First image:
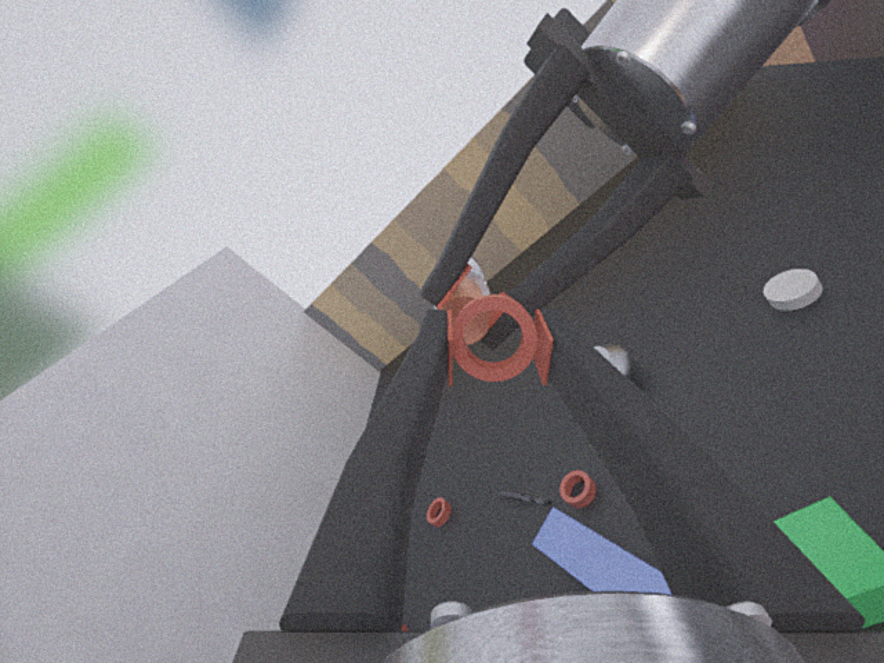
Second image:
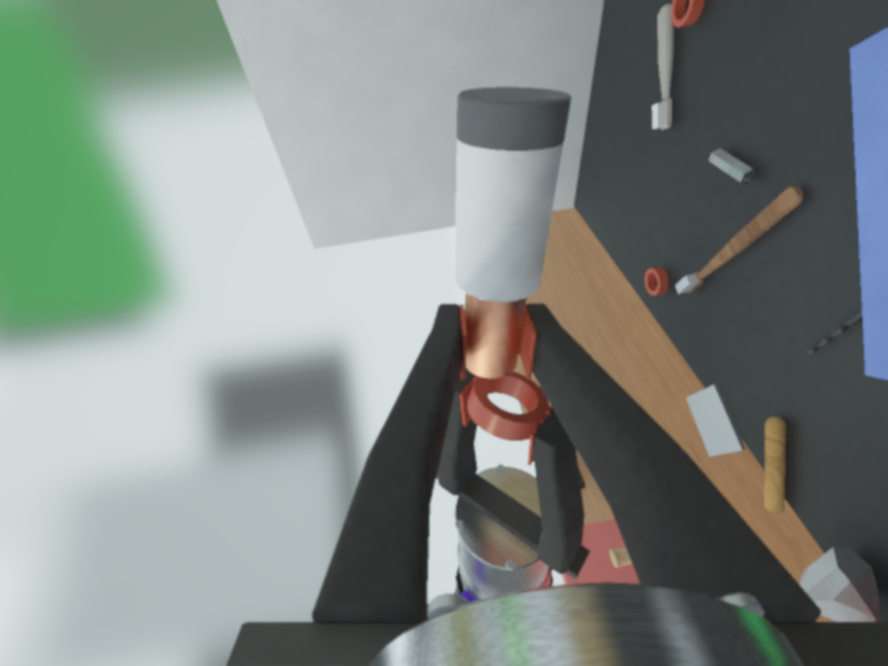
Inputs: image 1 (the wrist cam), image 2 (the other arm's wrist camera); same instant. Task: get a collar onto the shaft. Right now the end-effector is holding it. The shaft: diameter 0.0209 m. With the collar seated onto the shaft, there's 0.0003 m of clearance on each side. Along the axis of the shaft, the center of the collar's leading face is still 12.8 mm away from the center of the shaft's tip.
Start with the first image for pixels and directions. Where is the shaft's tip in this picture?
(464, 321)
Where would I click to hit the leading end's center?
(493, 334)
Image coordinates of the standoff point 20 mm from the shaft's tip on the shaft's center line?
(467, 338)
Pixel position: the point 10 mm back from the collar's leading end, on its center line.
(493, 339)
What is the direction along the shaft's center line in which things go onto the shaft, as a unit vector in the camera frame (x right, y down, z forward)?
[0.01, -0.34, 0.94]
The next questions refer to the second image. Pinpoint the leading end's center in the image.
(511, 393)
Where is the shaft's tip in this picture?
(489, 359)
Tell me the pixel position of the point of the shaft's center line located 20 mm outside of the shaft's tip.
(486, 396)
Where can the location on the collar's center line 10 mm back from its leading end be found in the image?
(504, 411)
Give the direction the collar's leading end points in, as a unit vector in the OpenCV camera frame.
[0.21, -0.82, -0.54]
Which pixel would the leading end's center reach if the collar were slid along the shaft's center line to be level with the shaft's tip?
(515, 369)
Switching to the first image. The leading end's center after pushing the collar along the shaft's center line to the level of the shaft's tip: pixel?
(489, 323)
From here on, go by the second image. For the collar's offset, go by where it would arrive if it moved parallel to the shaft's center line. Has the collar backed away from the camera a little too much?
No
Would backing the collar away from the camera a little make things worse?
No
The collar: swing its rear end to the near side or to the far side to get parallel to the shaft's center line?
Far side
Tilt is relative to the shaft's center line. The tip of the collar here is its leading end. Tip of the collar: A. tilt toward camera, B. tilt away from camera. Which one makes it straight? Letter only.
A
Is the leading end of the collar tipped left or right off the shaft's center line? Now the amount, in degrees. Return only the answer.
11.1 deg right
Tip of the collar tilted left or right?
Right
